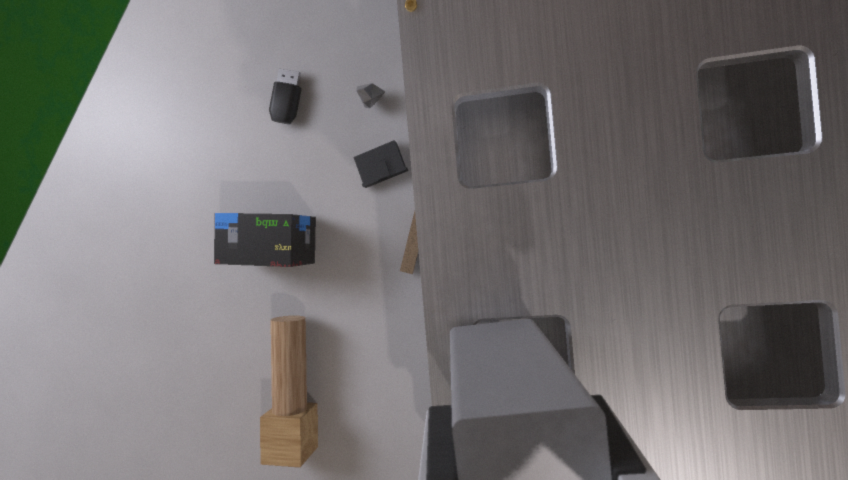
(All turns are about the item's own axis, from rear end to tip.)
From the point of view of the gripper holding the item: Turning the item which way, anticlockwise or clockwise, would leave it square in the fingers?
Clockwise

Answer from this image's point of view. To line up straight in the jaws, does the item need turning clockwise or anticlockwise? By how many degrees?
1.8° clockwise
